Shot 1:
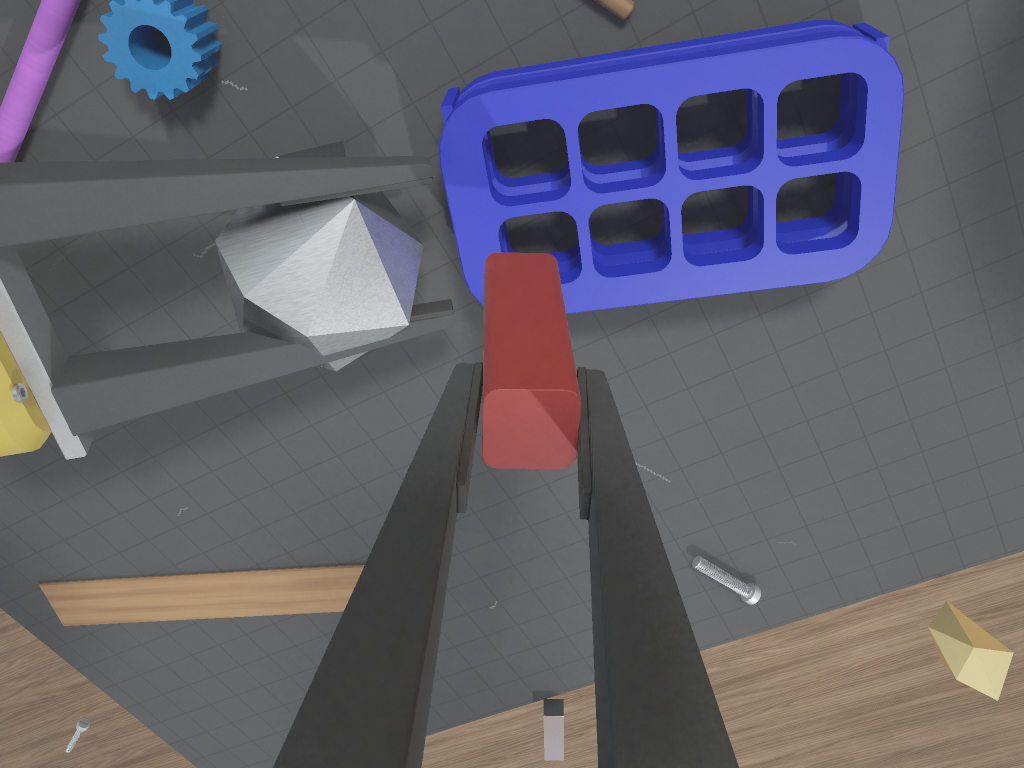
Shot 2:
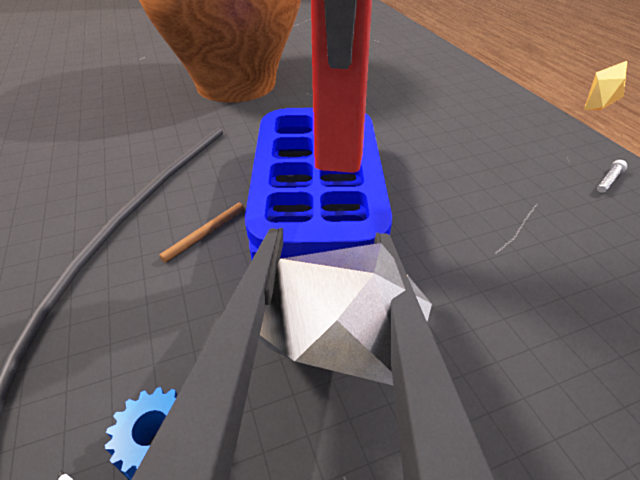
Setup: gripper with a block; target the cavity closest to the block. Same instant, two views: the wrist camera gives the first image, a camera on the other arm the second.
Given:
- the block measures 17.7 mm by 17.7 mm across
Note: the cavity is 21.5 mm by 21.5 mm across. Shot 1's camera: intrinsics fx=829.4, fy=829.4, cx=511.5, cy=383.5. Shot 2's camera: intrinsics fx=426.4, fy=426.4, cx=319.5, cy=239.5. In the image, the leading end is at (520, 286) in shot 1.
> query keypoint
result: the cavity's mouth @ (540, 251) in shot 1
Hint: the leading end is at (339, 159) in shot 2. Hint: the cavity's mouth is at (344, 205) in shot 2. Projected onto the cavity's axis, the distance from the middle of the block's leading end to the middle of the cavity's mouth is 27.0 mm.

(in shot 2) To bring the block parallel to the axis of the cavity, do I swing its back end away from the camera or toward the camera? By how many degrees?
Toward, 4°
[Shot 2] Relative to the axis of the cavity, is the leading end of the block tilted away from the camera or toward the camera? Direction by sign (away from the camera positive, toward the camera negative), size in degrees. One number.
-4
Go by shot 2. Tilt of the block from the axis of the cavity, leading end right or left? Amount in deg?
Right, 1°
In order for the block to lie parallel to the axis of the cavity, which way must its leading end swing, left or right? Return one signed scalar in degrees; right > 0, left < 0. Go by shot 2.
-1
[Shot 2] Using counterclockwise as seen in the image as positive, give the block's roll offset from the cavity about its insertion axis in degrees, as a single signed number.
-11
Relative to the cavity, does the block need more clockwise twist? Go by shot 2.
No.
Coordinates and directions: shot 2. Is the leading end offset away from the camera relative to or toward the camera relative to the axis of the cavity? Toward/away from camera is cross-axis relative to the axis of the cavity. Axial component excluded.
Toward
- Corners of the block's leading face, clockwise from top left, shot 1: (484, 251), (558, 253), (554, 318), (483, 317)
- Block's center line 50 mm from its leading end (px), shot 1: (528, 396)
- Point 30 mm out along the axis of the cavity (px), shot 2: (346, 147)
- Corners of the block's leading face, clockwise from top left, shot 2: (320, 147), (363, 150), (359, 173), (313, 169)
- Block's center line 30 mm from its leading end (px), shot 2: (340, 84)
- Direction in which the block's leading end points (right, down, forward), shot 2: [0.01, 0.76, 0.64]
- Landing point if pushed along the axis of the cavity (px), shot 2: (337, 211)
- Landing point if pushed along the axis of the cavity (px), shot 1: (523, 242)
